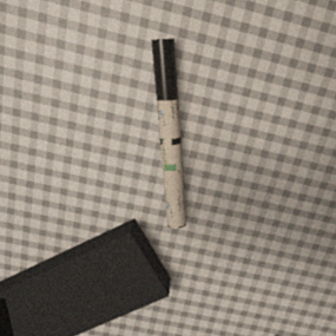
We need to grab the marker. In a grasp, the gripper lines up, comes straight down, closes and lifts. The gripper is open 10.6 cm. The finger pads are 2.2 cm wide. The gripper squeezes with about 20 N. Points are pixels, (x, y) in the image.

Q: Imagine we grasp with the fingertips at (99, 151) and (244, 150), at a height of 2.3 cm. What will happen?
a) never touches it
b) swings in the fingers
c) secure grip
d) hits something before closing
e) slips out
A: a
